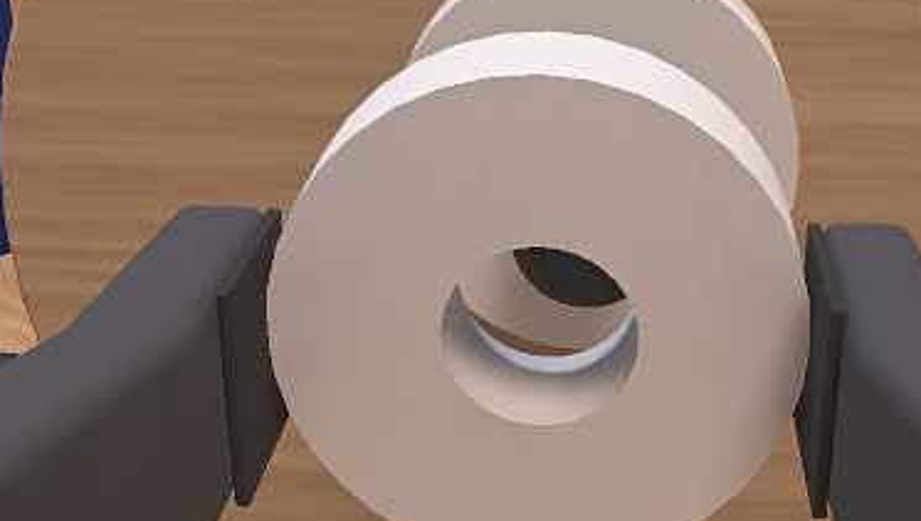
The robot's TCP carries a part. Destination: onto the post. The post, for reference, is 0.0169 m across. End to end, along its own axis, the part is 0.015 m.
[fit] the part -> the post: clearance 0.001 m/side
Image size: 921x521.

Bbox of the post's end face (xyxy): [528, 189, 644, 298]
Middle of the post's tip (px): (586, 244)
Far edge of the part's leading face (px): (526, 487)
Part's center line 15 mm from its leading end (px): (539, 338)
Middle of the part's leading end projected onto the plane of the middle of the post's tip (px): (553, 243)
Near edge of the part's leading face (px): (575, 33)
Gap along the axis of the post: 9.3 mm
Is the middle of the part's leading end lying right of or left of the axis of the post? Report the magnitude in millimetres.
Left, 3.6 mm
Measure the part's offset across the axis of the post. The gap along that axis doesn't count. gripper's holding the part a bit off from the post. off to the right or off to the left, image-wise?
to the left
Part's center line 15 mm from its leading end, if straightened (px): (540, 336)
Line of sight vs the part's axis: 24 degrees
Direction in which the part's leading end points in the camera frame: [-0.01, -0.43, 0.90]
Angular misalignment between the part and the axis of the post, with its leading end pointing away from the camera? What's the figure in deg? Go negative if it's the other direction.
-1
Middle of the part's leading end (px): (548, 275)
